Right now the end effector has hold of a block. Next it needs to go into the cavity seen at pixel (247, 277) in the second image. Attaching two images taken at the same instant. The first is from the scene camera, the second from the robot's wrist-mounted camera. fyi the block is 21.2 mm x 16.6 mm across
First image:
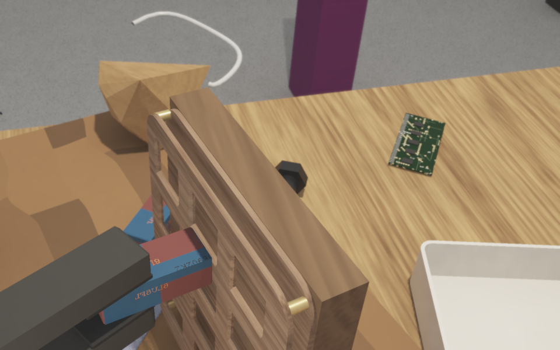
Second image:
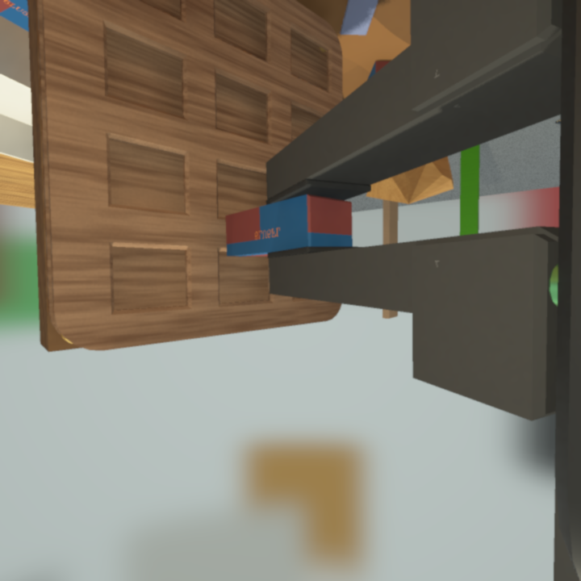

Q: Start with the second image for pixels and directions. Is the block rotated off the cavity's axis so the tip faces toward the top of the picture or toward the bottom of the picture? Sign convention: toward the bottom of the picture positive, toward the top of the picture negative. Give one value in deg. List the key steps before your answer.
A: Tip at (246, 237)
30 mm back along its center line: (292, 229)
If it were straight, that would be at (293, 230)
The difference has a component of 0.3 px toward the top of the picture
At about 2.75 px/mm, that's 0.3 / 2.75 = 0.1 mm
Its back end leans asin(0.1 / 30) = 0° that way
Answer: 0

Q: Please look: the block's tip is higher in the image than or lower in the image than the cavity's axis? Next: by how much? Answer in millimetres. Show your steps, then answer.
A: Tip at (246, 237), cavity at (247, 277)
Gap along the axis ≈ 0.2 mm
Pushed straight in, it lands at (246, 237)
Its miss has a component of 39.8 px toward the top of the picture
Scale that way ≈ 2.32 px/mm
Offset = 39.8 / 2.32 = 17.2 mm
Answer: Higher, 17.2 mm
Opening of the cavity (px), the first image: (202, 227)
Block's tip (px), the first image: (202, 254)
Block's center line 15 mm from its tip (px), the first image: (171, 266)
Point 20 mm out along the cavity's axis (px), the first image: (158, 242)
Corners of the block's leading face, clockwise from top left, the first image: (192, 228), (212, 257), (212, 281), (193, 251)
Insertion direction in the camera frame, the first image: [0.86, -0.28, 0.42]
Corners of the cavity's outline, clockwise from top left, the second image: (220, 250), (271, 253), (271, 300), (221, 303)
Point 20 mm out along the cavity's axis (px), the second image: (276, 276)
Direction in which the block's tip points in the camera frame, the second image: [-0.66, -0.02, 0.76]
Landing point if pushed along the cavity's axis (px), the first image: (202, 254)

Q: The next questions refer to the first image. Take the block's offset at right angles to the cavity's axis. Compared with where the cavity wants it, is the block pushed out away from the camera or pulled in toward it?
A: Pushed out

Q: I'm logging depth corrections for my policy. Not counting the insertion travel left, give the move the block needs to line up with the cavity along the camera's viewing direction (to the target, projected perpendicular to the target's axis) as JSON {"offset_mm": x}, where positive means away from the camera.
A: {"offset_mm": -13.0}
